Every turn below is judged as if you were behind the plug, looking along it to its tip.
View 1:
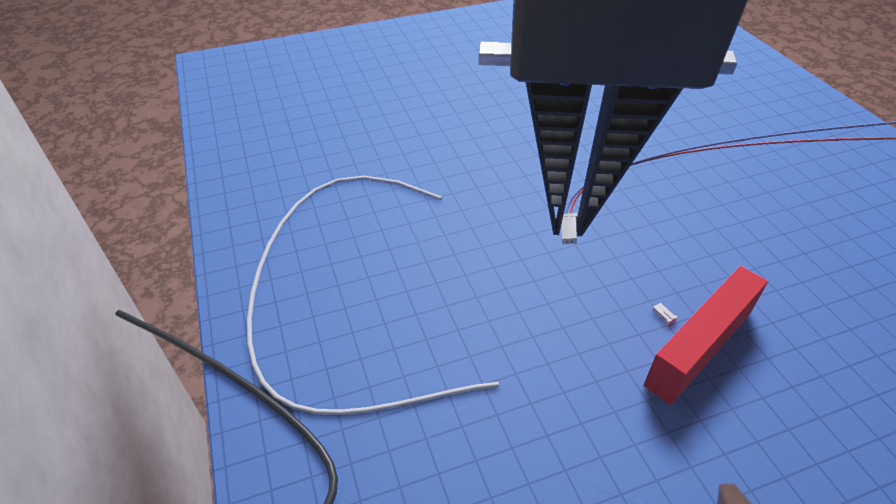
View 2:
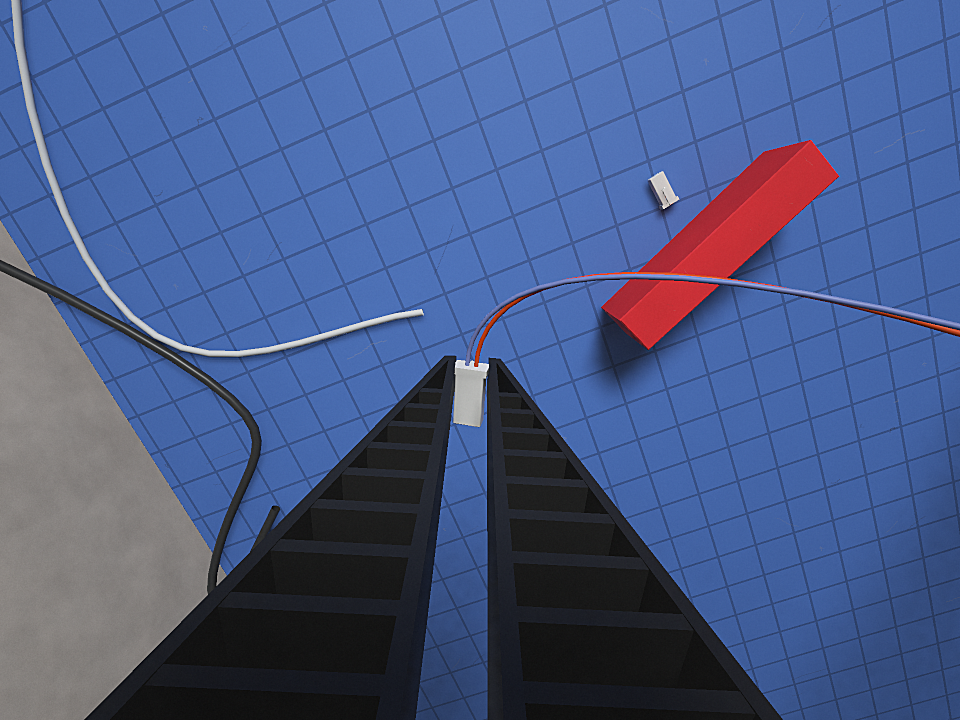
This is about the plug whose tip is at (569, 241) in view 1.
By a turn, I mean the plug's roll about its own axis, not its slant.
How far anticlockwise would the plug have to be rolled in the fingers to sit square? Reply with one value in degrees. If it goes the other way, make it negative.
12

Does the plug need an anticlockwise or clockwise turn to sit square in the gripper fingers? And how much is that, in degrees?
Anticlockwise, 12°

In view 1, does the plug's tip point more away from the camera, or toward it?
Toward
